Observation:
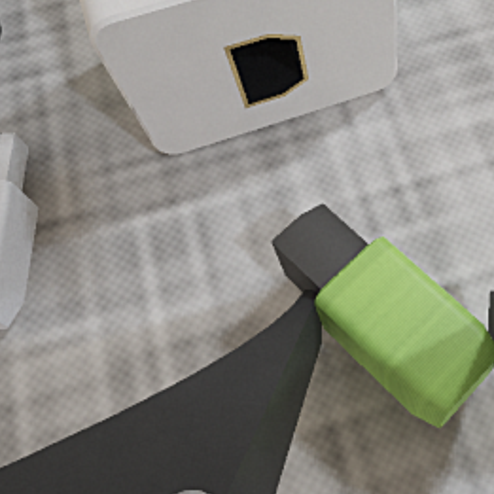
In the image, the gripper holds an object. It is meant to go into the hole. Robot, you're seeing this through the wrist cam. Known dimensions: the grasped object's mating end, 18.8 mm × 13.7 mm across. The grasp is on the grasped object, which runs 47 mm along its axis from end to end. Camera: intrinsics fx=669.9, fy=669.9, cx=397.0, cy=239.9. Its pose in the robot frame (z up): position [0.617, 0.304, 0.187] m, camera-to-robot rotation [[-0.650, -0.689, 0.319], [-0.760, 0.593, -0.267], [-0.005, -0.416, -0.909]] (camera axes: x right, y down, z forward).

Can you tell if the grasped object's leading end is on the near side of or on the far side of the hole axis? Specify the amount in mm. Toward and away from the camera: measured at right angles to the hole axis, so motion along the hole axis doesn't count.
7 mm to the far side
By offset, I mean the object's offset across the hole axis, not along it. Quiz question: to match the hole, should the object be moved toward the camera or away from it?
Toward it
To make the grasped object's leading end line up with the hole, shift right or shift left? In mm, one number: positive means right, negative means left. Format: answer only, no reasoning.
+6
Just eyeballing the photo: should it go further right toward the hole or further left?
It should go further right.
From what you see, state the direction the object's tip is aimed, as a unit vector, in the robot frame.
[0.99, 0.10, 0.02]
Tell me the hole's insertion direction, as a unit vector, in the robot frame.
[0.94, -0.33, 0.00]
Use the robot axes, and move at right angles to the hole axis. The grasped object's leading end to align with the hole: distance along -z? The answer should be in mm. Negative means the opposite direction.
-8
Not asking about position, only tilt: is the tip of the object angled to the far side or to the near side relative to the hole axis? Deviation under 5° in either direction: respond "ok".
ok
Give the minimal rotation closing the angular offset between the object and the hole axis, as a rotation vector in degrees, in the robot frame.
[0, 1, -25]
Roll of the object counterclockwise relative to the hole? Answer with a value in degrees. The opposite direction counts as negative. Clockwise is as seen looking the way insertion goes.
0
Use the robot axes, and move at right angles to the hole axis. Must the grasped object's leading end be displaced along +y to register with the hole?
No
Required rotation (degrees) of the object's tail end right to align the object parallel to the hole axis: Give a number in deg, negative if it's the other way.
-25
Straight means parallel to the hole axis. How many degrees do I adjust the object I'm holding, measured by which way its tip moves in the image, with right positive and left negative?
25°
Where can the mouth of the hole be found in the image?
(270, 69)
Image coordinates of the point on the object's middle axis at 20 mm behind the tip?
(369, 299)
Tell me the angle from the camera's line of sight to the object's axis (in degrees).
68
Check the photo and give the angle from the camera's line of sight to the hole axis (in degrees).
50
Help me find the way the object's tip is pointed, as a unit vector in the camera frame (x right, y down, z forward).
[-0.72, -0.63, 0.27]
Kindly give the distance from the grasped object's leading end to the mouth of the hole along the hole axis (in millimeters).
39
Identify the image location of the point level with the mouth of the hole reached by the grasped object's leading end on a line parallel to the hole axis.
(251, 97)
